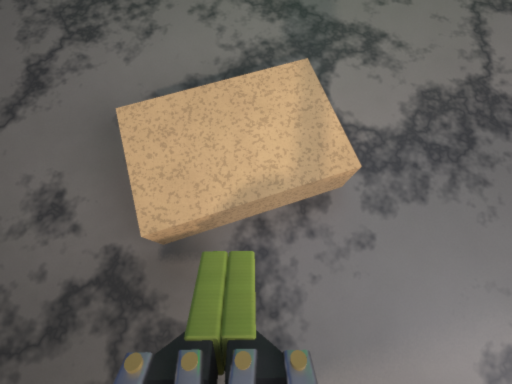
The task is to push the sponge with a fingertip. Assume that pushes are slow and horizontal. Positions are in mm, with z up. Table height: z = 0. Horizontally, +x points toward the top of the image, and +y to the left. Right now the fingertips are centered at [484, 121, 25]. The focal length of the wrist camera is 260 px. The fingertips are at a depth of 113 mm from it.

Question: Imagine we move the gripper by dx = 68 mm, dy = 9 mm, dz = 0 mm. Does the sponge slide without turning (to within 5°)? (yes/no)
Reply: no

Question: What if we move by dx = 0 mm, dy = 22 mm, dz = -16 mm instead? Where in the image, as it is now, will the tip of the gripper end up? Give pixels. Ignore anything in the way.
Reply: [188, 272]

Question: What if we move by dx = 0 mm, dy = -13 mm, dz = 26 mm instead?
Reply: [262, 269]

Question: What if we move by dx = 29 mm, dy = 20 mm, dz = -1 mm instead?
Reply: [190, 207]

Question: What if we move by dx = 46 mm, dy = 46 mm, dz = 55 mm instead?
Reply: [56, 97]

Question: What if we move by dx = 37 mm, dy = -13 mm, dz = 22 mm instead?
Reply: [260, 174]
